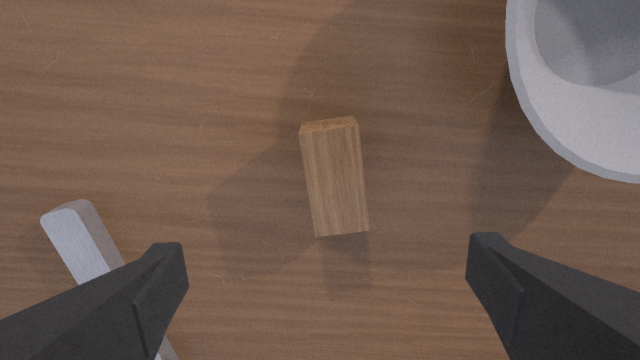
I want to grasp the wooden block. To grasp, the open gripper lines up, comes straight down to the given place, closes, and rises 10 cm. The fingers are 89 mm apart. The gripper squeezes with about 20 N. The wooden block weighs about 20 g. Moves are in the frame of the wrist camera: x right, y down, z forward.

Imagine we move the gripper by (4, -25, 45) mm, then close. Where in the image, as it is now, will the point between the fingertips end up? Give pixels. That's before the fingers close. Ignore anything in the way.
(332, 181)

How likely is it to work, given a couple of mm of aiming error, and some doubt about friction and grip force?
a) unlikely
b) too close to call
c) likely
b
